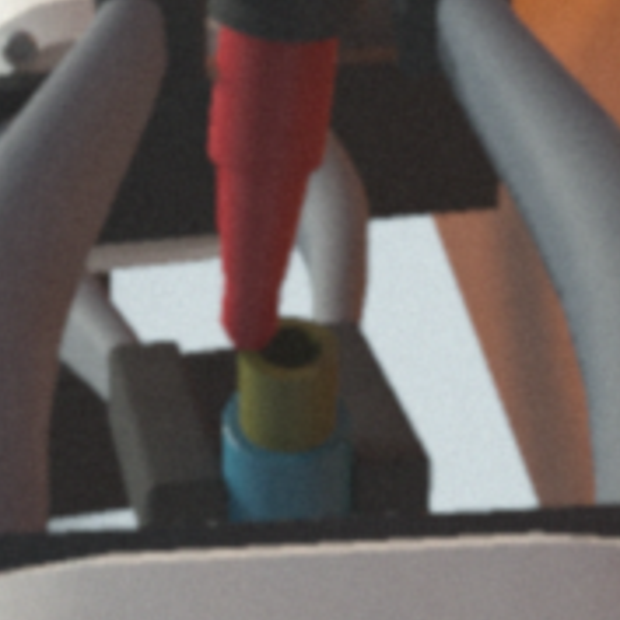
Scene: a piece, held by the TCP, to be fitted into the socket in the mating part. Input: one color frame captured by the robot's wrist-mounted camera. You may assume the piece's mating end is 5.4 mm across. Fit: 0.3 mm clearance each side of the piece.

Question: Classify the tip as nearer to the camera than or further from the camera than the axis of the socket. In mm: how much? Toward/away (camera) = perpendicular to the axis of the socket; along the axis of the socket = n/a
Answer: 0.7 mm further
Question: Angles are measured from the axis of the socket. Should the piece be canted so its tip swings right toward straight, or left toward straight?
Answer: Right
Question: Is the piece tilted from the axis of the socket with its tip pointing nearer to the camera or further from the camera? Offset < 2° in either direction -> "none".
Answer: nearer
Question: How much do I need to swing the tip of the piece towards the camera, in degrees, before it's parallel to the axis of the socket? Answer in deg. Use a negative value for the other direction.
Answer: -3
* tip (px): [247, 339]
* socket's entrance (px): [289, 347]
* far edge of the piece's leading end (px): [247, 327]
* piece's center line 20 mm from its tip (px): [267, 148]
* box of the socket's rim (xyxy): [256, 325, 322, 369]
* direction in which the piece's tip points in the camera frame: [-0.10, 0.92, 0.39]
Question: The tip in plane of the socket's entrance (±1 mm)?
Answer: yes
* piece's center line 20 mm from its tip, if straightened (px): [248, 155]
